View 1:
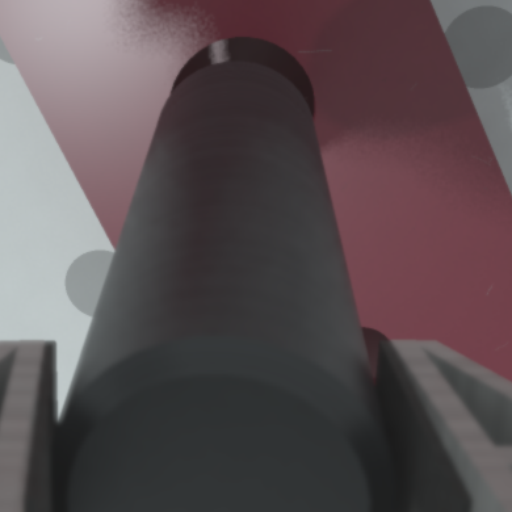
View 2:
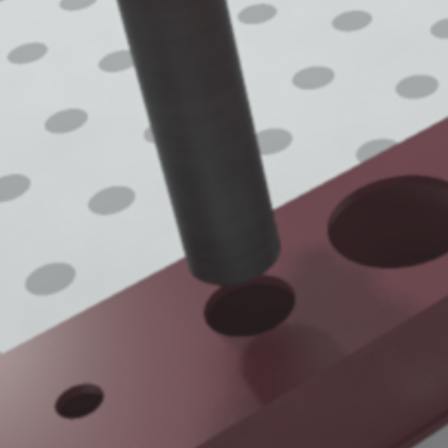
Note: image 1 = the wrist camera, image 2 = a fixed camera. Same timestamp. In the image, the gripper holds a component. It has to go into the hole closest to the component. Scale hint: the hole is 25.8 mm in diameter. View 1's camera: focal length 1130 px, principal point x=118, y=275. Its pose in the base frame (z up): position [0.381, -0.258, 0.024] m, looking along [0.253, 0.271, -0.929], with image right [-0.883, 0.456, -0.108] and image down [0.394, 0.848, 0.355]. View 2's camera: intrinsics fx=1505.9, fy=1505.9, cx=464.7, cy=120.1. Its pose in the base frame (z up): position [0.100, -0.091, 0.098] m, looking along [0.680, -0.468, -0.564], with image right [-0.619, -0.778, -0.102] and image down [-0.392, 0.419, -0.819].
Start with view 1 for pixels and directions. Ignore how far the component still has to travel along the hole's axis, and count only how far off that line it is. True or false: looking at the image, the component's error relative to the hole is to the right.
False
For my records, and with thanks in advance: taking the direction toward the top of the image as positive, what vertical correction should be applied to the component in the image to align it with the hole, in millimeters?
+1 mm
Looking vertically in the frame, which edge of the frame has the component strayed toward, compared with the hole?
The bottom edge
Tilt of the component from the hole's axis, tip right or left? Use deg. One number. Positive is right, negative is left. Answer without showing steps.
0
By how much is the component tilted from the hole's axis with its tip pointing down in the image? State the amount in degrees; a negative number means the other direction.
0
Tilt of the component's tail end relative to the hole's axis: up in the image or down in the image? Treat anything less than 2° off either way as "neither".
neither
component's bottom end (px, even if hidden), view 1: x=235, y=137
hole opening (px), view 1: x=241, y=110
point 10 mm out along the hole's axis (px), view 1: x=241, y=123
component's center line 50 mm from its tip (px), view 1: x=230, y=236
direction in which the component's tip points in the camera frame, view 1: [0.11, -0.35, 0.93]
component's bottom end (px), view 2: x=235, y=259
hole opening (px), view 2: x=249, y=305
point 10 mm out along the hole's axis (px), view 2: x=243, y=277
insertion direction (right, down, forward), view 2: [0.10, 0.82, 0.56]
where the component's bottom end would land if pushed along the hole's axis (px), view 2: x=246, y=303
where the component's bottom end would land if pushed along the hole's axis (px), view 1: x=236, y=115
